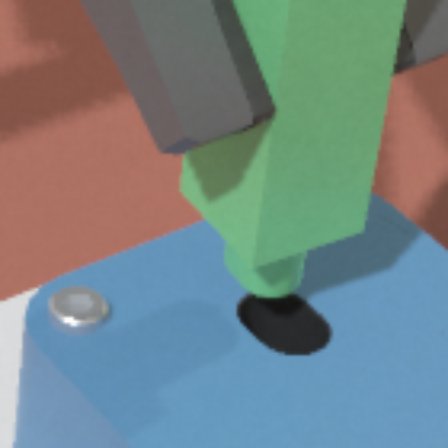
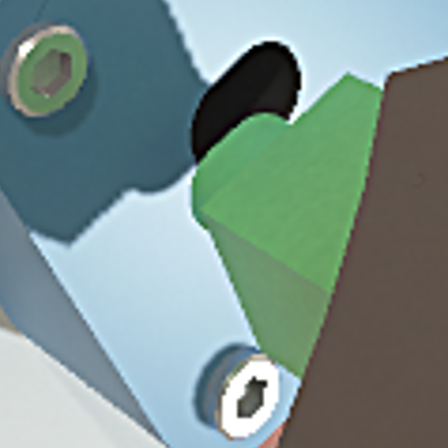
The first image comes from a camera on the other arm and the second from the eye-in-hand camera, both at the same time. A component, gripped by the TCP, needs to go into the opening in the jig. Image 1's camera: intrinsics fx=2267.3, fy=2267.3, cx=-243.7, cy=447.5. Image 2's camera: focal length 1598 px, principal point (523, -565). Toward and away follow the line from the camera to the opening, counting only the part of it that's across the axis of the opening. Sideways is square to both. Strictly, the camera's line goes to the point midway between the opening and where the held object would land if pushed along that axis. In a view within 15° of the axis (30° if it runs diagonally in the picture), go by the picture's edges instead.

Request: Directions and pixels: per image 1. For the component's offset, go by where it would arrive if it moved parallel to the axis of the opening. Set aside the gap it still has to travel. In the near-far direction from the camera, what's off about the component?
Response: It's too far from the camera.
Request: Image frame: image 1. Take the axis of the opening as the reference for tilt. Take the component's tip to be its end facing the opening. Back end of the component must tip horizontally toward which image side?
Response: Right
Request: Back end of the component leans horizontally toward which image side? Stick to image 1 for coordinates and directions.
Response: Left
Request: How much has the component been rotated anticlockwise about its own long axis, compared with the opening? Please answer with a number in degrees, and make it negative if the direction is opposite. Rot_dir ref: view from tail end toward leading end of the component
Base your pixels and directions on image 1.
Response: -5
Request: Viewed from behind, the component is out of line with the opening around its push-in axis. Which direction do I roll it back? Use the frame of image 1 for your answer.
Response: Counterclockwise
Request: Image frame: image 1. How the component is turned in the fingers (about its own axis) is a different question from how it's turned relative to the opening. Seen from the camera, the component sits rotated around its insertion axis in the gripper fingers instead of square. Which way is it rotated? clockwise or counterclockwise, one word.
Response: clockwise
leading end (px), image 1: (261, 270)
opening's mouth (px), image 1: (283, 321)
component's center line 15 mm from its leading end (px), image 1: (280, 139)
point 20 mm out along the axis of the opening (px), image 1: (318, 147)
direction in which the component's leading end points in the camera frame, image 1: [0.05, 0.71, 0.70]
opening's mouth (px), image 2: (247, 108)
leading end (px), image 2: (238, 169)
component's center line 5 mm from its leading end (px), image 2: (284, 197)
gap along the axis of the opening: 3 mm
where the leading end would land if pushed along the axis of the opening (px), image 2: (207, 153)
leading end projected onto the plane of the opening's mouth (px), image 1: (256, 298)
